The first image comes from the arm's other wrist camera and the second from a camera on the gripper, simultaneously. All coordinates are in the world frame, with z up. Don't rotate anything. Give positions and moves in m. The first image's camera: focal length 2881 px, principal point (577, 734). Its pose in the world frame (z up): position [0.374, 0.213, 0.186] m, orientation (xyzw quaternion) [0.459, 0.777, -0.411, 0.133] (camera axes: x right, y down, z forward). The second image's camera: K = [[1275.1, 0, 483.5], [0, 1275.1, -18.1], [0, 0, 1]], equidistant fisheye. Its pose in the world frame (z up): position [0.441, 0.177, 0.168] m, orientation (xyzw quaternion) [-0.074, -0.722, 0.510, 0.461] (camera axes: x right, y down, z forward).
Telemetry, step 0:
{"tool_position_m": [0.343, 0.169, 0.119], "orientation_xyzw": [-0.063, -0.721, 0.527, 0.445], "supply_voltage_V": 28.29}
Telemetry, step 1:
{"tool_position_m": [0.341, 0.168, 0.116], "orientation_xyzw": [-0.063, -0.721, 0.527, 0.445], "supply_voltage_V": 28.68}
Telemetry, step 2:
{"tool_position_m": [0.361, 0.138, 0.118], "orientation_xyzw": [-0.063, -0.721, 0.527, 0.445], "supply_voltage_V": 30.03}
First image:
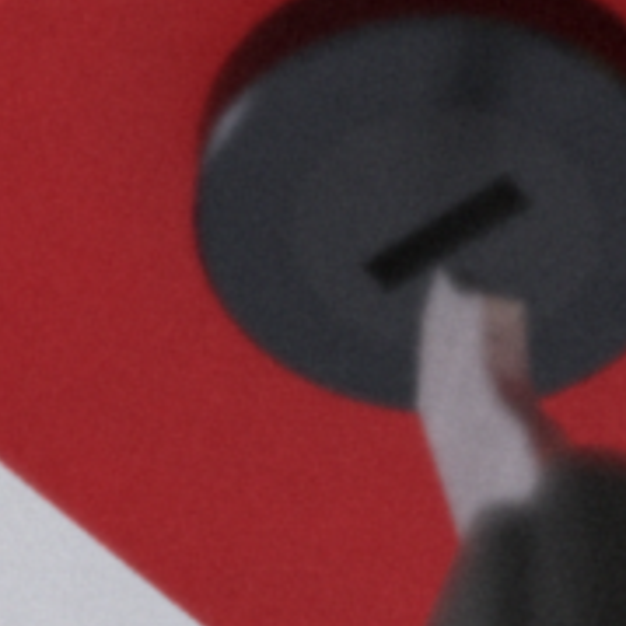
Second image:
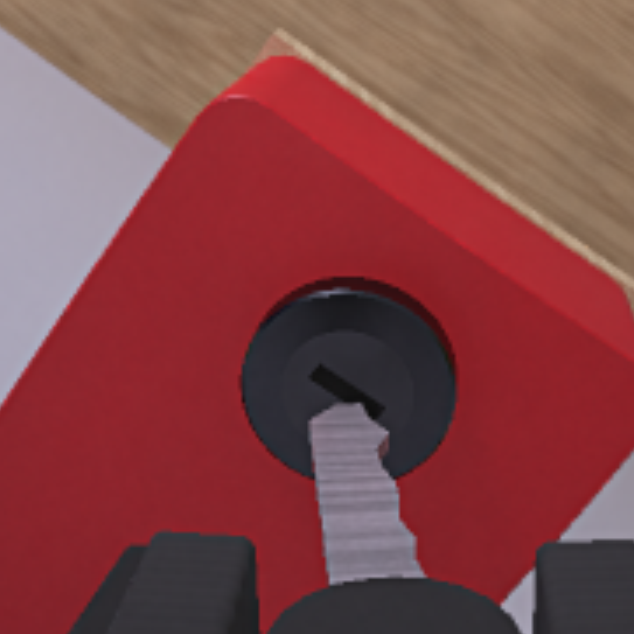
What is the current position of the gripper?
[0.361, 0.138, 0.118]
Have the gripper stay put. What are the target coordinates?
[0.361, 0.138, 0.118]
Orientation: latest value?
[-0.063, -0.721, 0.527, 0.445]
